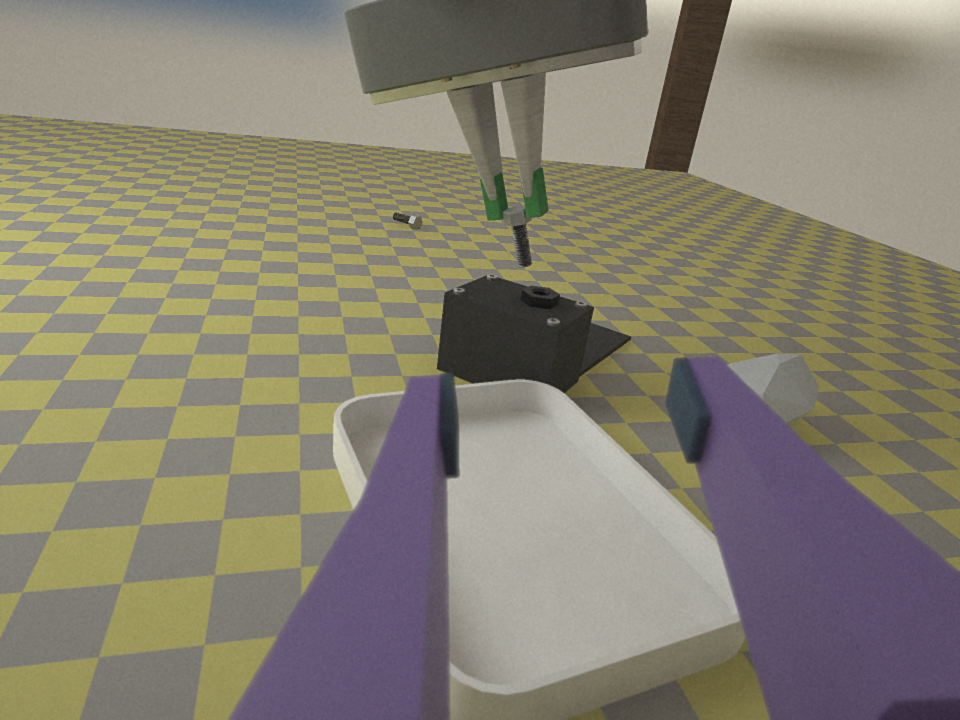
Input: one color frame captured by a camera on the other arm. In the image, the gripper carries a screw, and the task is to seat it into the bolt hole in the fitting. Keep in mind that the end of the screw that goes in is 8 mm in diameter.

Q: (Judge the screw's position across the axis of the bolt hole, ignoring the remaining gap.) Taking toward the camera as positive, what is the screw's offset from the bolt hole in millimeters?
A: -9.0 mm

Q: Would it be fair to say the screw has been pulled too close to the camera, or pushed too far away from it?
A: pushed

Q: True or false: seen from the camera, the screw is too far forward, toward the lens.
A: False

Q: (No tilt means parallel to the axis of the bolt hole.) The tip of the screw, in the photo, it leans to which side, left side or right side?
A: right

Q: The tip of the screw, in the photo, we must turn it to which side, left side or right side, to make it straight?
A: left

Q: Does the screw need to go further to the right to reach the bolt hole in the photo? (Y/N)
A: Y

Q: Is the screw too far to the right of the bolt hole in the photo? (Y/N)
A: N
